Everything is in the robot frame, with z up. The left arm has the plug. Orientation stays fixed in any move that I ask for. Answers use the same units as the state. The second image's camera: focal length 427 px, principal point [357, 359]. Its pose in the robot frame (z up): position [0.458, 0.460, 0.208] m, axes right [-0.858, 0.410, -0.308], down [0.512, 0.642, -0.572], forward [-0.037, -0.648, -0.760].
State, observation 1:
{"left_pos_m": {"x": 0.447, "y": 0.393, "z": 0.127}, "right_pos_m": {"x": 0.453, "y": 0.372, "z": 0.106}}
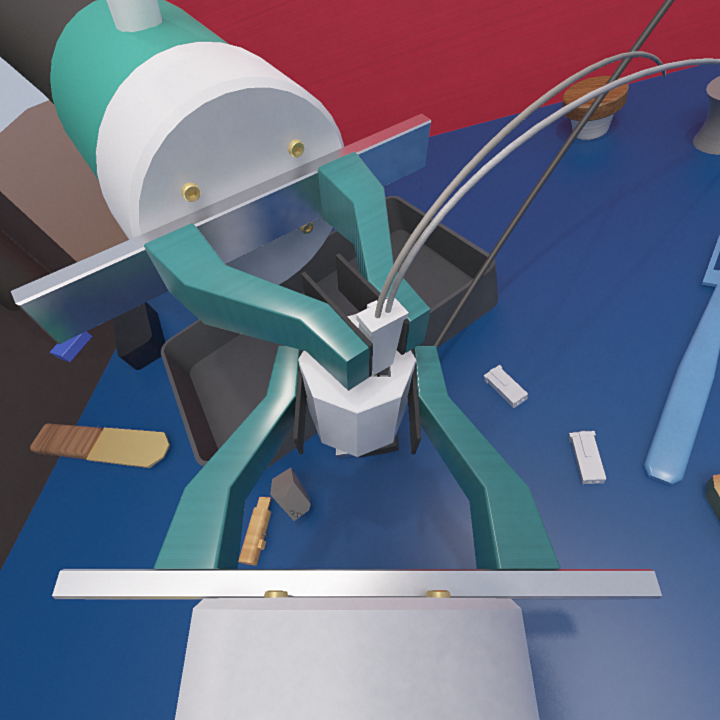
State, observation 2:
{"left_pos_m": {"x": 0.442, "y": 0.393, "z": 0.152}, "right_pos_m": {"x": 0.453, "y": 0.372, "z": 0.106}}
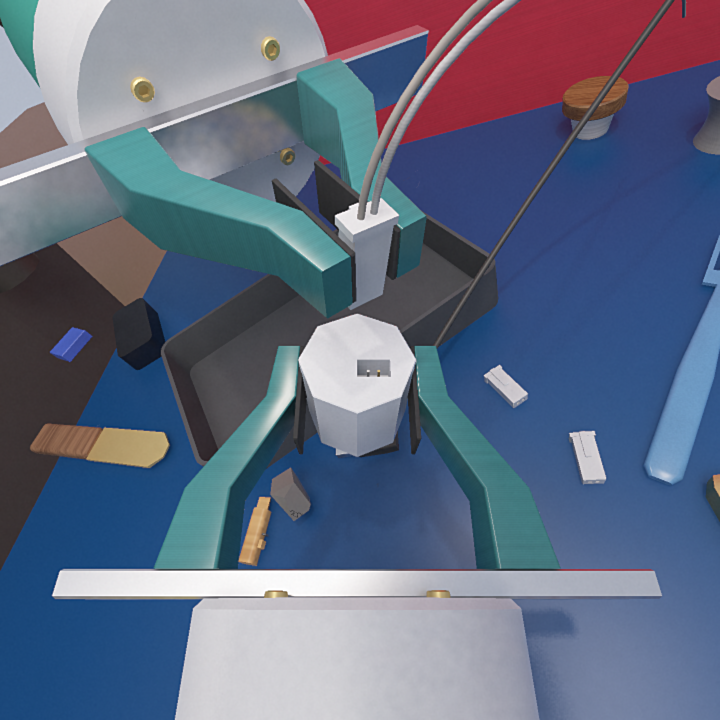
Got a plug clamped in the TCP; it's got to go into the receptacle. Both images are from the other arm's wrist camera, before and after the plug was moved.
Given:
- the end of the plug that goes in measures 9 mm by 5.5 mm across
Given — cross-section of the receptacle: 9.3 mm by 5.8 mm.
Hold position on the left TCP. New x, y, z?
{"x": 0.442, "y": 0.393, "z": 0.152}
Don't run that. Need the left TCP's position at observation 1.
{"x": 0.447, "y": 0.393, "z": 0.127}
